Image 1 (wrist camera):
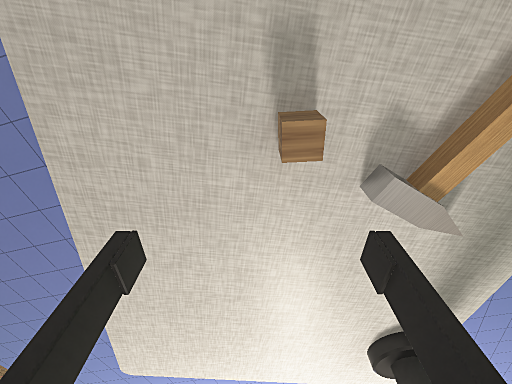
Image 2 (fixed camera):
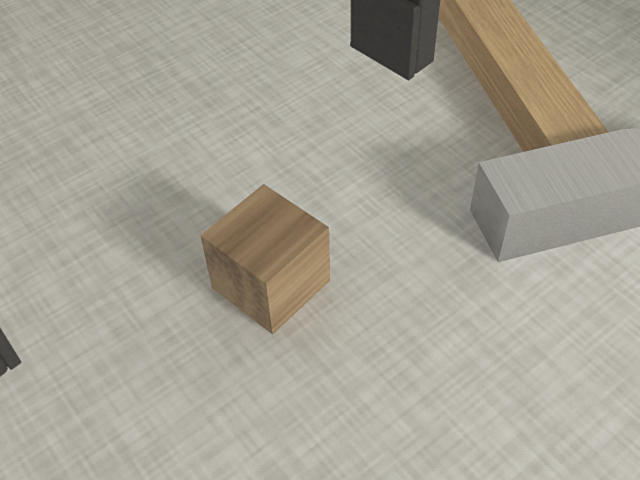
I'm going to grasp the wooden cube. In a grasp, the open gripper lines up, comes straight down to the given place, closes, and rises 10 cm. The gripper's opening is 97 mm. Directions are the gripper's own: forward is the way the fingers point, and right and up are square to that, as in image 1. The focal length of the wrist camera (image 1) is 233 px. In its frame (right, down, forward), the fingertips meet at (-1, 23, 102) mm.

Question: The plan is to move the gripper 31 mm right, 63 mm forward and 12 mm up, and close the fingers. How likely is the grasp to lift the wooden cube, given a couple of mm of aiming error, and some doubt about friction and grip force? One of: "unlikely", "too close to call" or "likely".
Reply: too close to call

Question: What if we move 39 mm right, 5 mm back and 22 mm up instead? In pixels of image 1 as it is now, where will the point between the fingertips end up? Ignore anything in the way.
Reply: (357, 210)

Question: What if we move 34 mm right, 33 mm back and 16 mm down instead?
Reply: (350, 344)

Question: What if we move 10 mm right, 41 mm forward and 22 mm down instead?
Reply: (269, 225)

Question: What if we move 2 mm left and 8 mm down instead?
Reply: (249, 257)

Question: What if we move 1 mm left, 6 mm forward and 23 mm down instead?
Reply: (251, 270)

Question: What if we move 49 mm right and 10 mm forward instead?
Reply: (356, 229)

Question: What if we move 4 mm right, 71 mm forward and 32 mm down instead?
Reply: (259, 211)
